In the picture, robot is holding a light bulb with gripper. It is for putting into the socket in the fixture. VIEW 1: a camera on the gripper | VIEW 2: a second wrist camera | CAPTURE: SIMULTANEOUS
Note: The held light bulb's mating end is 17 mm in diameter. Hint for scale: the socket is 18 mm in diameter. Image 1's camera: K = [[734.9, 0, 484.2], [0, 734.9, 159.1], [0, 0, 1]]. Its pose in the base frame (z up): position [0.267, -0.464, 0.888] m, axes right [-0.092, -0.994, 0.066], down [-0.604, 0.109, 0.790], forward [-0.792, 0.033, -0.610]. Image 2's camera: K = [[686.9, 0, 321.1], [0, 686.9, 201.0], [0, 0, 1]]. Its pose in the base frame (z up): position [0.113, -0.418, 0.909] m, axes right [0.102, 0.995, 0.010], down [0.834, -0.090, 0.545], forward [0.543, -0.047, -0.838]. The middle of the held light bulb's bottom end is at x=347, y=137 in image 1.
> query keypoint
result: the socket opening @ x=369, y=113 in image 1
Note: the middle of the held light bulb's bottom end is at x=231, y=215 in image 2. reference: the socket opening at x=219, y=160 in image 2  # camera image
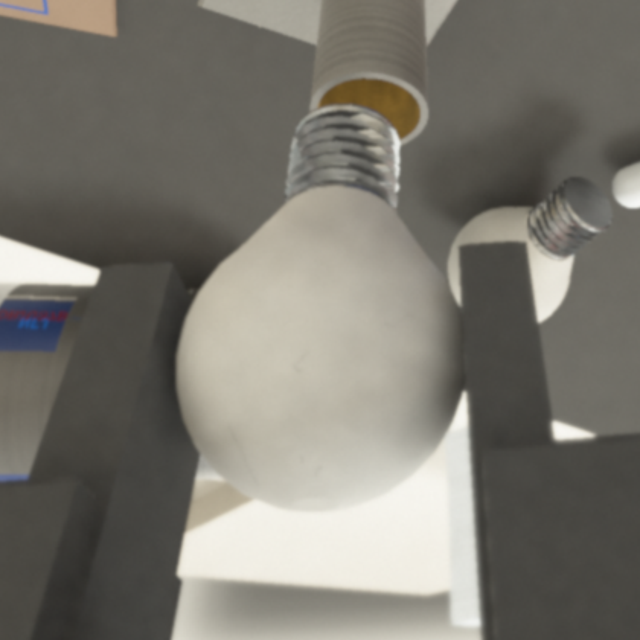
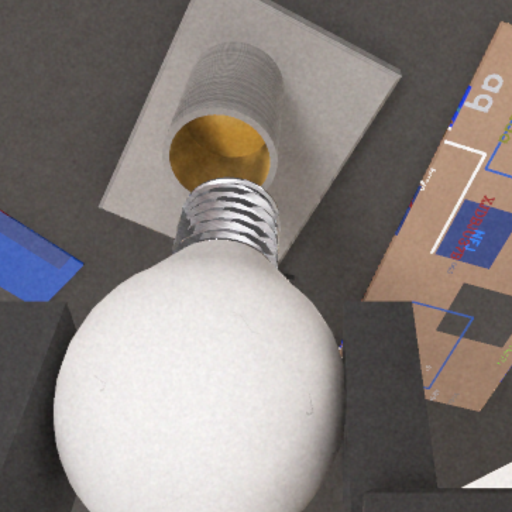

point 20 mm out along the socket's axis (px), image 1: x=366, y=208
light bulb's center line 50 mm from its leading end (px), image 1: x=319, y=451
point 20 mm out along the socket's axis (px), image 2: x=204, y=224
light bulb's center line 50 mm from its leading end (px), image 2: x=193, y=484
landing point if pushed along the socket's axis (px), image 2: x=237, y=185
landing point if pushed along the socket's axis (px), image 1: x=350, y=93
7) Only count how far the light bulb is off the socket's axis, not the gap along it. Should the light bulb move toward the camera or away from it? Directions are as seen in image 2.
toward
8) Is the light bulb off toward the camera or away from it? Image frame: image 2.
away
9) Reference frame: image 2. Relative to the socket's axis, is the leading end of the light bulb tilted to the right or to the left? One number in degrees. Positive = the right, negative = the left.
-1
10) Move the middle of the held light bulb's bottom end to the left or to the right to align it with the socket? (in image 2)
left
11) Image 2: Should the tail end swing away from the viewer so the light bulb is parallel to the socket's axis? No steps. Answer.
no
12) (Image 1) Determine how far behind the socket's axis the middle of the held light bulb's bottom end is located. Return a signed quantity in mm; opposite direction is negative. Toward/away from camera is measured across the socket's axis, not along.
-4.9
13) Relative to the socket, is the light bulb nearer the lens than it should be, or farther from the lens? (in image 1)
Nearer
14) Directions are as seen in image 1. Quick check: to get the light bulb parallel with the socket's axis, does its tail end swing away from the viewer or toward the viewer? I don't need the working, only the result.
away
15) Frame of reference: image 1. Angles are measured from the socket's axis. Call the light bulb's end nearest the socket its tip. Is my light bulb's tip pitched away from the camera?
Yes.
